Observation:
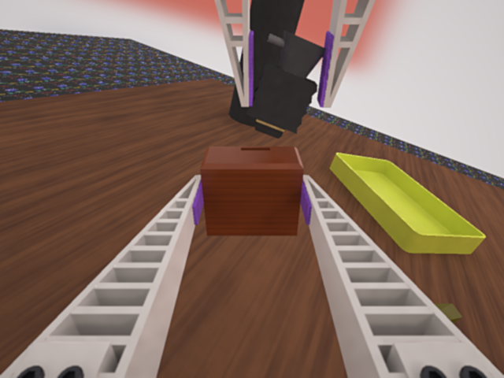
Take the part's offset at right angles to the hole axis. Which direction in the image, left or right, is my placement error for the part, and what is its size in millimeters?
Right, 5.8 mm
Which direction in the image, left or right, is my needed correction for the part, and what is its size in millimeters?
Left, 5.8 mm
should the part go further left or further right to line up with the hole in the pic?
further left
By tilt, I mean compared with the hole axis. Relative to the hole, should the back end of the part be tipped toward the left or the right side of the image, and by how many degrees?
Toward the left side, 20.6 degrees
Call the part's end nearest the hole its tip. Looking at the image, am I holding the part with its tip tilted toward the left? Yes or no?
Yes
